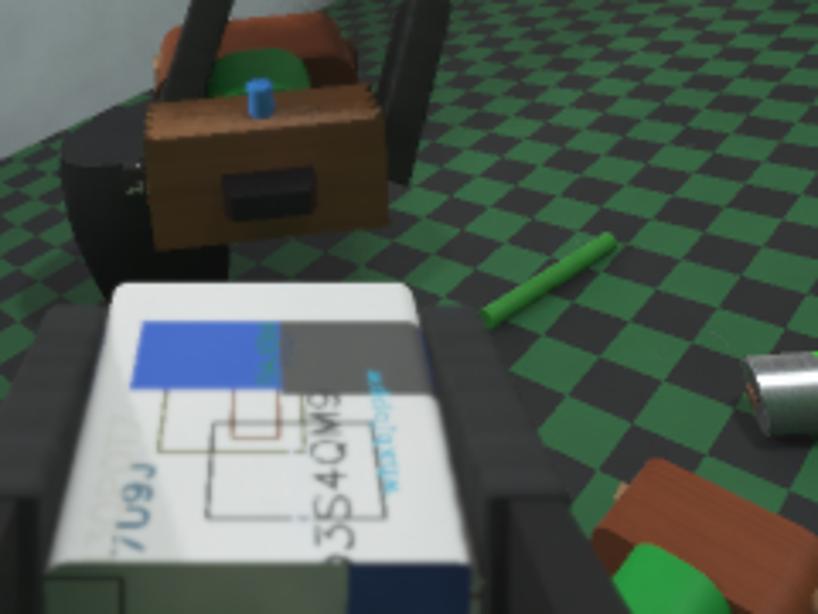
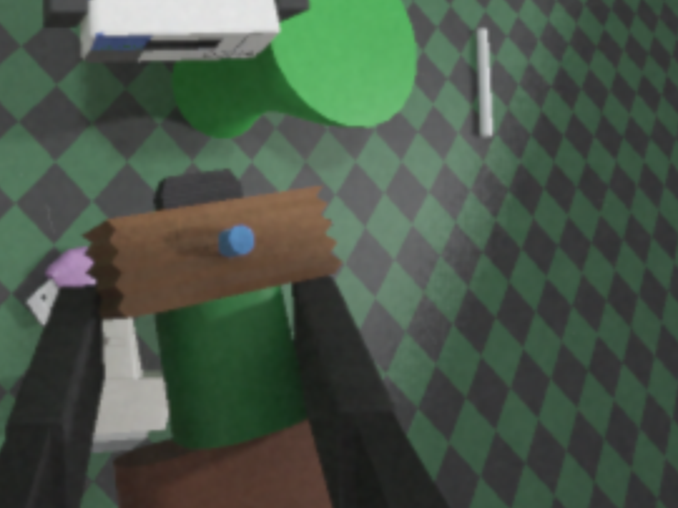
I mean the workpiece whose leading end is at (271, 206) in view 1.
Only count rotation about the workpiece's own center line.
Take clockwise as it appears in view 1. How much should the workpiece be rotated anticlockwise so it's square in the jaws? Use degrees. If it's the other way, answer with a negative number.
-20.3
